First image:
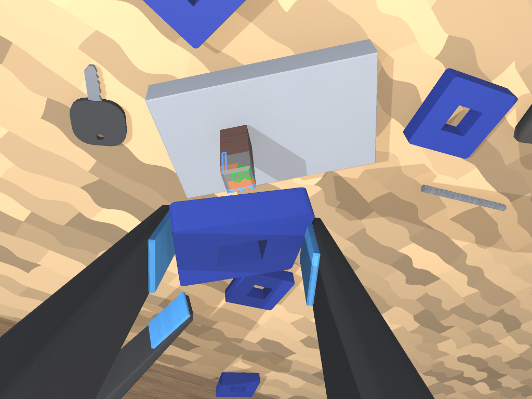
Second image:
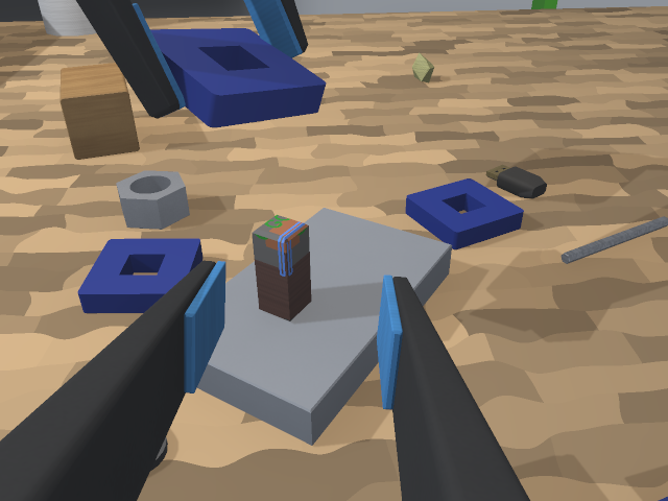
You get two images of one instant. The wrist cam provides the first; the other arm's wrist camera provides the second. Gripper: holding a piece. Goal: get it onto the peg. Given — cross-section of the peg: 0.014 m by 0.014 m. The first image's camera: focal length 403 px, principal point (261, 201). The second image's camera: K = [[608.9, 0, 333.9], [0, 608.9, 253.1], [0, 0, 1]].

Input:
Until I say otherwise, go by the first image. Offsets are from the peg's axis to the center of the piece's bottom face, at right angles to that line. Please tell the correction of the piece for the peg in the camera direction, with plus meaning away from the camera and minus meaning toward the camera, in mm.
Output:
+18 mm

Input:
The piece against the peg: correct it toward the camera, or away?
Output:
away

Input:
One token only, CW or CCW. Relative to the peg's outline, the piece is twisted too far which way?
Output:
CW

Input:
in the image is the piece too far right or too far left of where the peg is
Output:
too far left

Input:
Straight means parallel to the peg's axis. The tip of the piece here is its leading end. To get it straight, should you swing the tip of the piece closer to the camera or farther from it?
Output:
farther

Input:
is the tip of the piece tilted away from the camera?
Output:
no

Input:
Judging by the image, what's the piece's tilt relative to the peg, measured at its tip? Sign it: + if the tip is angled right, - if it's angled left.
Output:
-8°

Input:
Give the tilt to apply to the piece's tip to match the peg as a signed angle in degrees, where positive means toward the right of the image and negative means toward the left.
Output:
+8°
